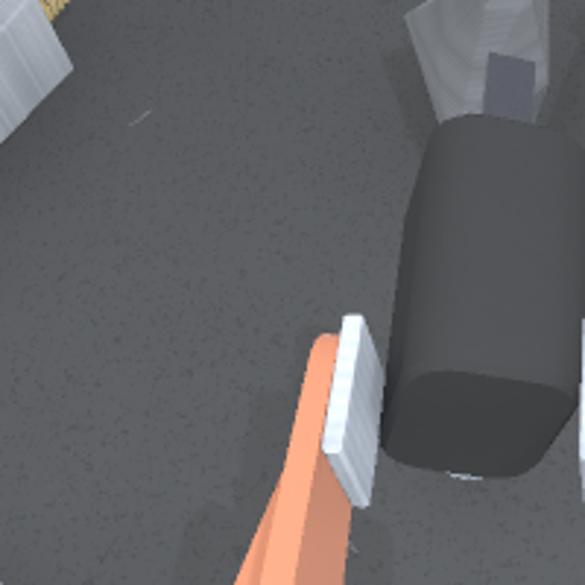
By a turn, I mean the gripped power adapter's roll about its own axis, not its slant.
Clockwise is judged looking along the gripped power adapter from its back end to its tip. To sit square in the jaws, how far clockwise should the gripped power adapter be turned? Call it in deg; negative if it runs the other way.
-19
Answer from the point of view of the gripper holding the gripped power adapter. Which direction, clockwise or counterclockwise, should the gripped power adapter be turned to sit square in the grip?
Counterclockwise
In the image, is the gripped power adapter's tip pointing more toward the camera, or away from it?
Away
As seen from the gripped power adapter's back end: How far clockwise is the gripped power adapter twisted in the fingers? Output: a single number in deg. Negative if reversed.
19
